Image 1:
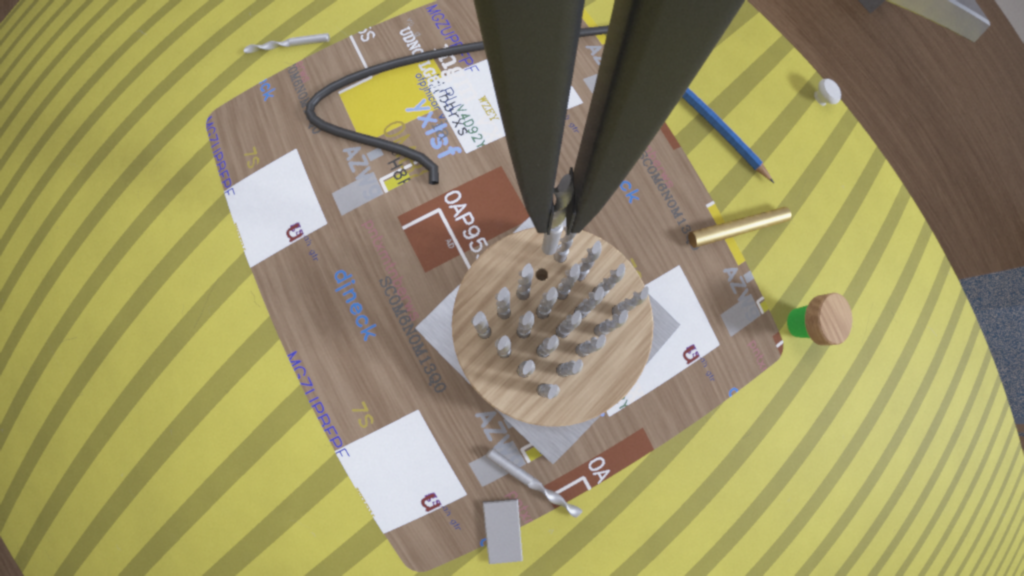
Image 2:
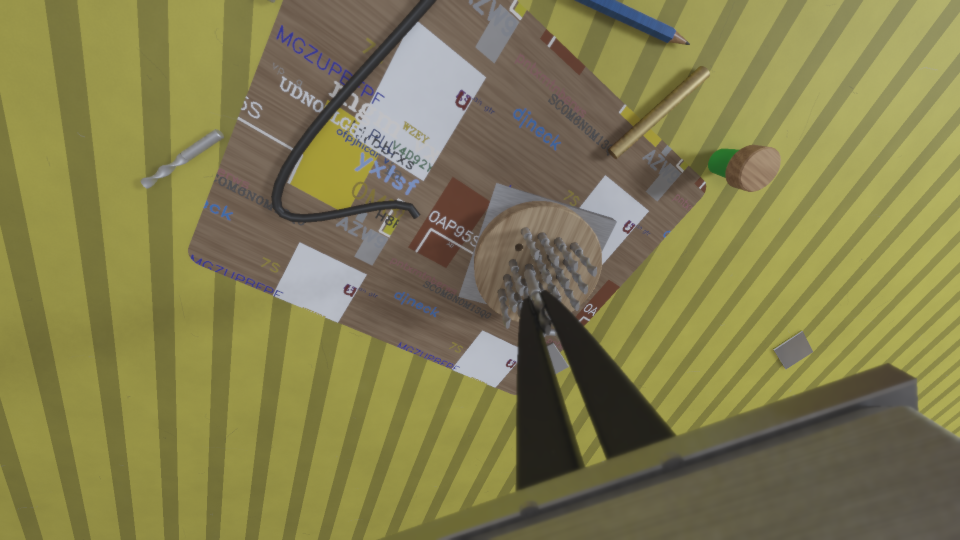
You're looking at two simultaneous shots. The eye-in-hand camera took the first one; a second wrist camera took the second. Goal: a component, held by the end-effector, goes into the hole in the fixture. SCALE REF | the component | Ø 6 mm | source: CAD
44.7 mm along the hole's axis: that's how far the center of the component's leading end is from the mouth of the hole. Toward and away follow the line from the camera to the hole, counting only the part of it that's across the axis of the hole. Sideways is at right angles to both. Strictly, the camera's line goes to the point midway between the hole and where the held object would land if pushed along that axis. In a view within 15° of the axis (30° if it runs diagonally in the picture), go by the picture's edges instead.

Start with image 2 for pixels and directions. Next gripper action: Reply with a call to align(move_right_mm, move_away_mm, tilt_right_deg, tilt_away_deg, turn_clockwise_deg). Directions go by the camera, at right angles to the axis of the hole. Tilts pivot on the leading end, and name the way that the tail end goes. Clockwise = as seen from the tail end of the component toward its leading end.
align(0.1, 0.0, 1, 0, 0)

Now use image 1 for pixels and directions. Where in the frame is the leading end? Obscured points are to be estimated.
[549, 248]

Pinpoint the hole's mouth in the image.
[541, 274]

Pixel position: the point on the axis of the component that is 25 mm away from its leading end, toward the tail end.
[554, 227]

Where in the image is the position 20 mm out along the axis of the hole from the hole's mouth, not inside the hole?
[544, 264]

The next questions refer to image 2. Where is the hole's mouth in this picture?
[519, 247]

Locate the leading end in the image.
[528, 273]

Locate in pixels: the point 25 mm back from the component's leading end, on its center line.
[535, 292]

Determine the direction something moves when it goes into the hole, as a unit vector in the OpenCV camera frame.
[-0.03, -0.43, 0.90]

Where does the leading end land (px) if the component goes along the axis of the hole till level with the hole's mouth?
[518, 247]

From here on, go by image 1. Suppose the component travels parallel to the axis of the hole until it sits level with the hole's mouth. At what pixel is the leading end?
[541, 274]

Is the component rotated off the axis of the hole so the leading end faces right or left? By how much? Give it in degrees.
1° right

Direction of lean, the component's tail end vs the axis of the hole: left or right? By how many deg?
1° left
